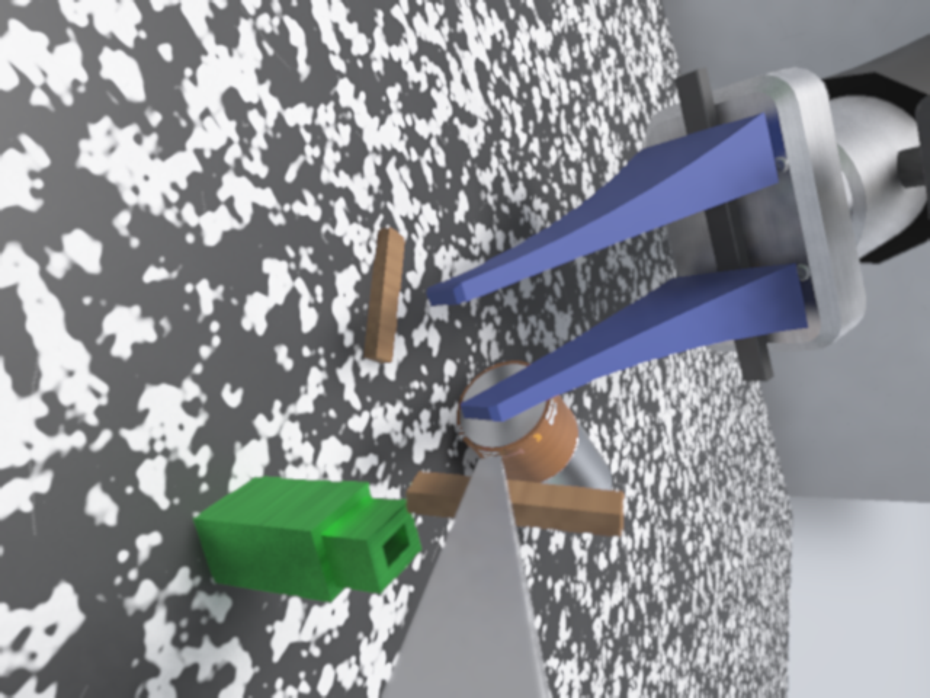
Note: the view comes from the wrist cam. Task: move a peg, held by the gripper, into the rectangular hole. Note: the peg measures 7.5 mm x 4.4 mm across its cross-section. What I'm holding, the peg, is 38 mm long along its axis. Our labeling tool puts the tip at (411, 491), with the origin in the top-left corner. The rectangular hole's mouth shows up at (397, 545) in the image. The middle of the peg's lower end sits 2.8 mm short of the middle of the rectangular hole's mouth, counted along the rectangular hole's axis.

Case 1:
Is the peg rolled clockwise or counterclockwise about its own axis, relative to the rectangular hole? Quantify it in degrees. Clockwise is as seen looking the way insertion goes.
0°
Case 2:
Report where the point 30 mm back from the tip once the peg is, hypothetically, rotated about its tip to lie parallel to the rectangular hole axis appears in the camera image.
(565, 501)
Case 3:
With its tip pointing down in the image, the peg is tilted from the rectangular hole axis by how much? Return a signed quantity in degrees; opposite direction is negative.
-2
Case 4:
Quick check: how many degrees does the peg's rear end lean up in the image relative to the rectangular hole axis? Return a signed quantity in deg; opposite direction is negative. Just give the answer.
-2
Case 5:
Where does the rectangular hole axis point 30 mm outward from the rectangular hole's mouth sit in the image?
(548, 562)
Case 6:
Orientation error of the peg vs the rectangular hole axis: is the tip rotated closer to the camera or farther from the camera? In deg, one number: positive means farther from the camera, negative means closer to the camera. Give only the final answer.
-18
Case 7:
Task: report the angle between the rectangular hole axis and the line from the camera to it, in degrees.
55°
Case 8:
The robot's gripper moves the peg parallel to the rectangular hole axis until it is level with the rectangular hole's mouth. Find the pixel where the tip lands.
(399, 490)
